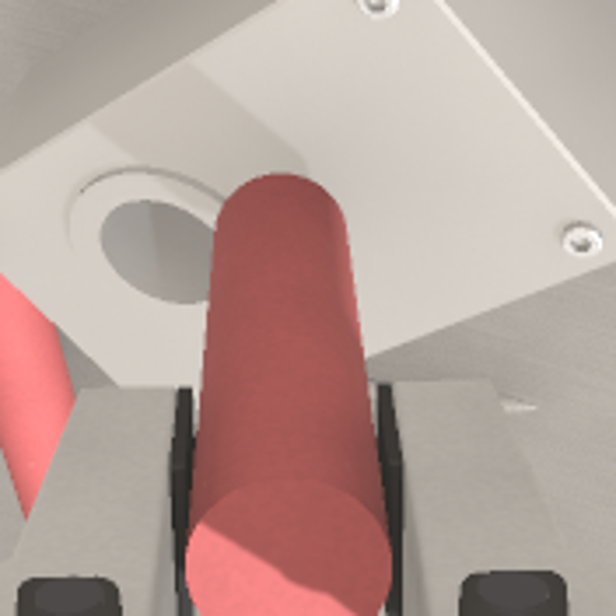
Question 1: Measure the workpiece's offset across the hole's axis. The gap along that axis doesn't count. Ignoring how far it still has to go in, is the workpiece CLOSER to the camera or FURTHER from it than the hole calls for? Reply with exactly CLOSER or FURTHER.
CLOSER
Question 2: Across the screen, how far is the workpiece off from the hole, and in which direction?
12.4 mm to the right
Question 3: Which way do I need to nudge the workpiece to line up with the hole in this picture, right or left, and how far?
Left, 12.4 mm
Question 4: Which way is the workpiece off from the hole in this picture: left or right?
right
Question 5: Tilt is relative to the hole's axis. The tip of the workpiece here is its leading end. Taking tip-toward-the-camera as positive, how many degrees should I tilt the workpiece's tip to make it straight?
28 degrees
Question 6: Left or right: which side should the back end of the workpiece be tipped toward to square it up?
Left
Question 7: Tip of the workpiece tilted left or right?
Left
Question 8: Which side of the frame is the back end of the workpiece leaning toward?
Right
